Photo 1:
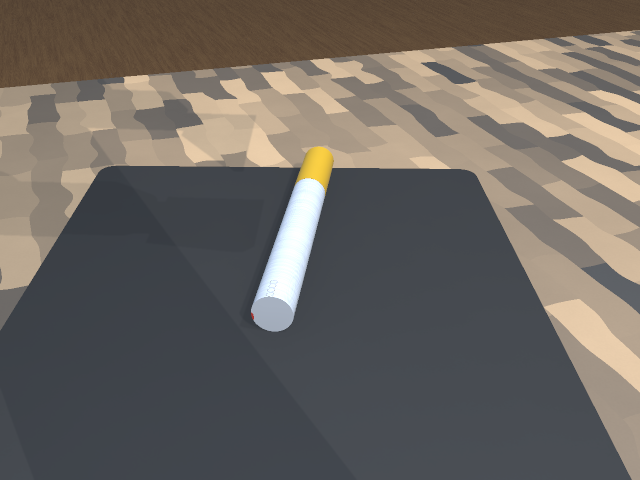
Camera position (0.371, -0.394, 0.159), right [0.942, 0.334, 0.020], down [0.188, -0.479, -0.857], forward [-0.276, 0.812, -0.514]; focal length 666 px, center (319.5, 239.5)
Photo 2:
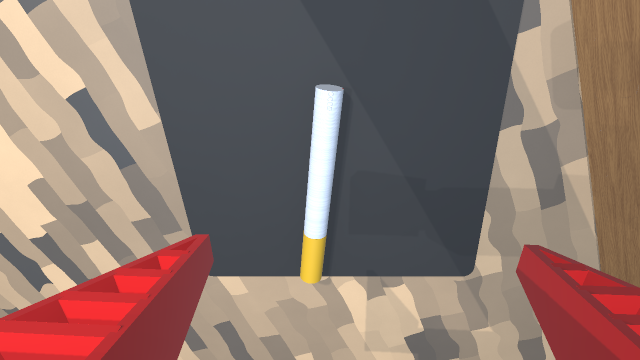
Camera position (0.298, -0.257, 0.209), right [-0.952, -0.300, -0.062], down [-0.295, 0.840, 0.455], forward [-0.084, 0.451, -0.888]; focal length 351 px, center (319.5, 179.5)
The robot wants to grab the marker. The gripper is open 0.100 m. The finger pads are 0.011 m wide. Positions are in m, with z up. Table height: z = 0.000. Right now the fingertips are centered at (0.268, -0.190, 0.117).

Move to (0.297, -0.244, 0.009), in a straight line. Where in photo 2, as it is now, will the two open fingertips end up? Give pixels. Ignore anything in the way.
(242, 29) and (434, 28)

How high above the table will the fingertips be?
0.009 m

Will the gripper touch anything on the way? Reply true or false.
false
